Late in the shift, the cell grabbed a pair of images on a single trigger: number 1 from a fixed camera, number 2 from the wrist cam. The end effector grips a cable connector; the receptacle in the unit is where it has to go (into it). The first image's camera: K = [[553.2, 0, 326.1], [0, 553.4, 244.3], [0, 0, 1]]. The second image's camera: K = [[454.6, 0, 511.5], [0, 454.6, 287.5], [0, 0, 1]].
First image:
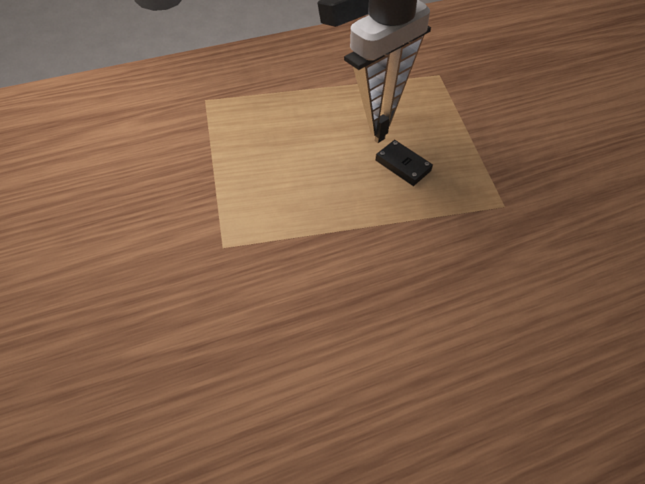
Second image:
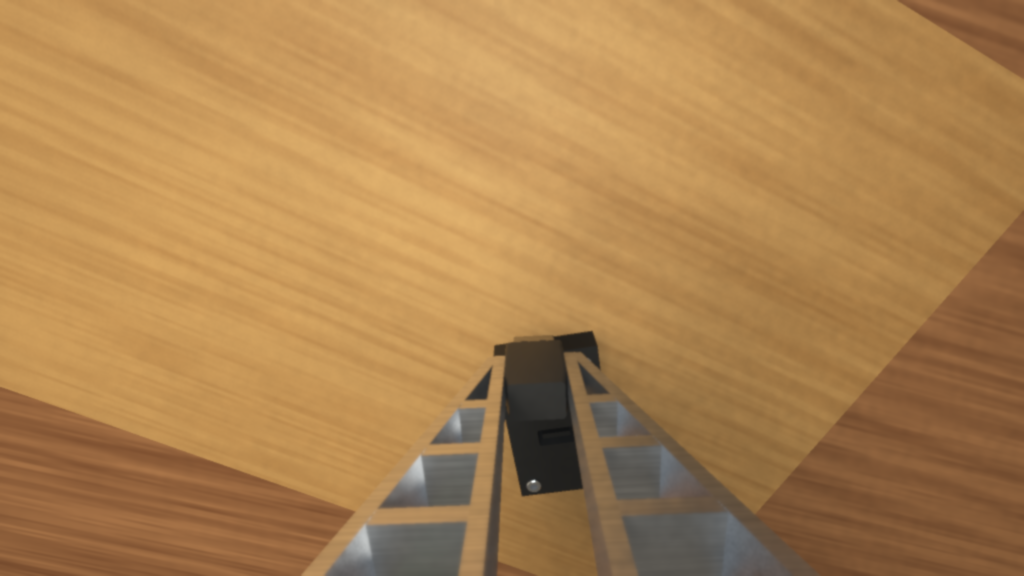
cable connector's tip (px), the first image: [379, 140]
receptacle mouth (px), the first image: [406, 161]
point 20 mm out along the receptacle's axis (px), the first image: [409, 149]
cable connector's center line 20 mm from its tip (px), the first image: [381, 127]
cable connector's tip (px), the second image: [533, 344]
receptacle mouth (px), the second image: [556, 436]
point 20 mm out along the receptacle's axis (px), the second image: [561, 477]
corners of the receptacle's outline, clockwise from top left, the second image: [536, 430], [573, 425], [576, 441], [539, 446]
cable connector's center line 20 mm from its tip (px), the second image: [535, 375]
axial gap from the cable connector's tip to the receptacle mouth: 7 mm
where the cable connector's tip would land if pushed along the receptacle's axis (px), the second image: [533, 334]
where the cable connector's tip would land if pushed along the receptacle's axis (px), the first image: [379, 144]

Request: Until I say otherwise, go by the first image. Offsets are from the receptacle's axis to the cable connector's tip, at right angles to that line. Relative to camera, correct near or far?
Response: Near

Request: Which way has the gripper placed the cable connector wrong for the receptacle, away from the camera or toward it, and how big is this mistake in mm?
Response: Away from the camera, 20 mm.

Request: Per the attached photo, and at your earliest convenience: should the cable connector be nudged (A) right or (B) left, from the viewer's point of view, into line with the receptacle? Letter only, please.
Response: A

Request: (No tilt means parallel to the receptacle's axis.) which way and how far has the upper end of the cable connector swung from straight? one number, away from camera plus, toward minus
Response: +2°

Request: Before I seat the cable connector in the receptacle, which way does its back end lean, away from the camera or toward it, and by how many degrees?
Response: Away from the camera, by 2 degrees.

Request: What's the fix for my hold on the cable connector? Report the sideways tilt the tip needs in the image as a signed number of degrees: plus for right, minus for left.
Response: -2°

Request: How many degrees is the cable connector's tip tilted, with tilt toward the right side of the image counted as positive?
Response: 2°

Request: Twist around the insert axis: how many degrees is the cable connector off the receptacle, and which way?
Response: 6°, clockwise

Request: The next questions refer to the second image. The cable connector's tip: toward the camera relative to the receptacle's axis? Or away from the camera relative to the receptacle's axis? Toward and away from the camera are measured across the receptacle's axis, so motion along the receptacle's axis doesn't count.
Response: toward

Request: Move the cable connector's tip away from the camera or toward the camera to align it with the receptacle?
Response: away
